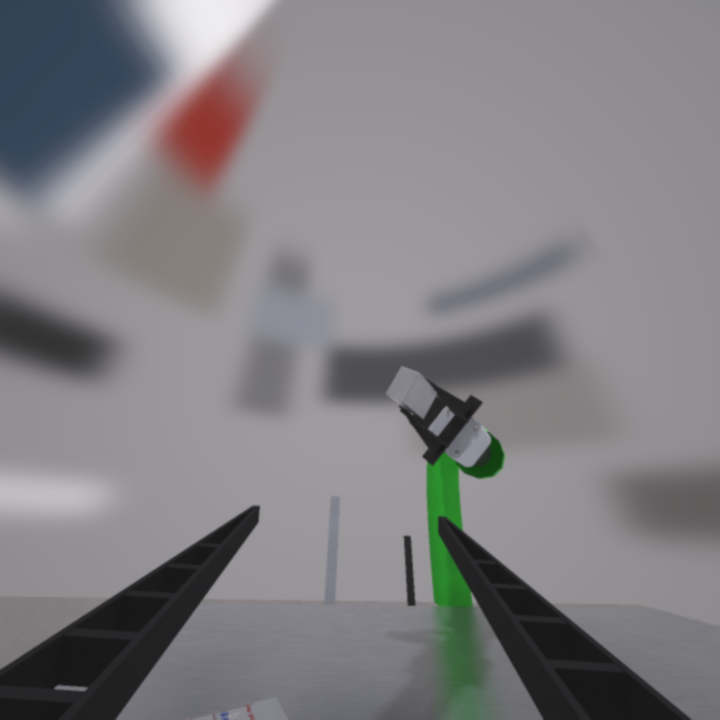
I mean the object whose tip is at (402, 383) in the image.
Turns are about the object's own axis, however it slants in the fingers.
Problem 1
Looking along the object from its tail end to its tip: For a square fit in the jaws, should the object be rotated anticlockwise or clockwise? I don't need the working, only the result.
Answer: anticlockwise

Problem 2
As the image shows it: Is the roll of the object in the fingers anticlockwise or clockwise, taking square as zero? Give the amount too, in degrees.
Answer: 10° anticlockwise

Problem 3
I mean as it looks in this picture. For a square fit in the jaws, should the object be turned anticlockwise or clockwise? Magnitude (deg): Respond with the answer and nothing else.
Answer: 10° clockwise
